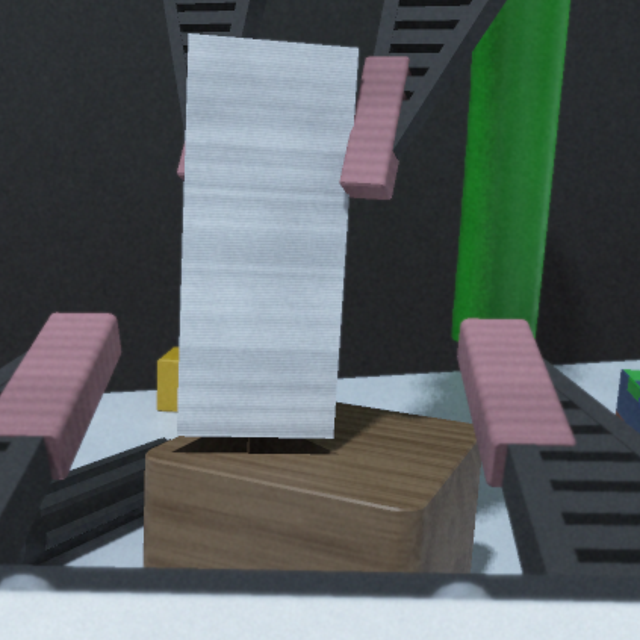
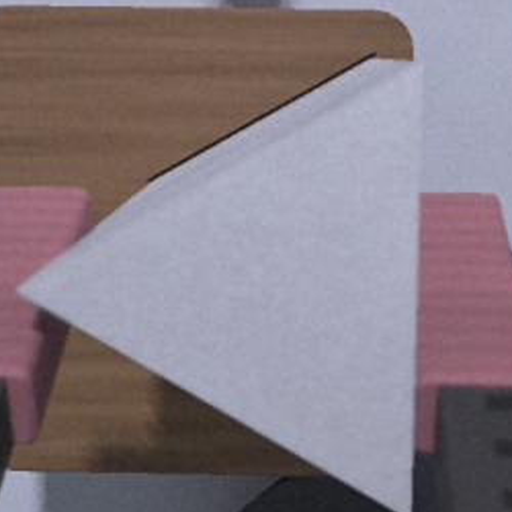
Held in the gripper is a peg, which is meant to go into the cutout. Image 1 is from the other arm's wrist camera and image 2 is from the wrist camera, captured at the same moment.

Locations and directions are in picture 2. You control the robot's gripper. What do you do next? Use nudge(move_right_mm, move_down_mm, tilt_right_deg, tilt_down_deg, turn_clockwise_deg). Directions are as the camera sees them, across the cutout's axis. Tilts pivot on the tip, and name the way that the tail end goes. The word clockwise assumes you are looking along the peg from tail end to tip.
nudge(0.0, 0.4, 0, 0, 0)
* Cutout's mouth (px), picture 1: [253, 438]
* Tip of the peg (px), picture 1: [253, 424]
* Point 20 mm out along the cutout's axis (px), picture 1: [257, 356]
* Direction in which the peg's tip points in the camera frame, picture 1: [-0.06, 0.98, 0.18]
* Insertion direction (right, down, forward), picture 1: [-0.06, 0.98, 0.18]
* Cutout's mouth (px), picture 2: [297, 182]
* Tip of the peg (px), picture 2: [297, 182]
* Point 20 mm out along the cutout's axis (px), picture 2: [295, 197]
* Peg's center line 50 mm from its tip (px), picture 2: [290, 230]
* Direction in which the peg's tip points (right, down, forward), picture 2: [0.01, -0.13, 0.99]
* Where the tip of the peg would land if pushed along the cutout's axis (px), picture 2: [297, 179]
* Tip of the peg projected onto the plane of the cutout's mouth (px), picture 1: [252, 439]
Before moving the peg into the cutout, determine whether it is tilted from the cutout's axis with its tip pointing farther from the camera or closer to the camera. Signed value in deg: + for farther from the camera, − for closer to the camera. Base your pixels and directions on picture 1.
0
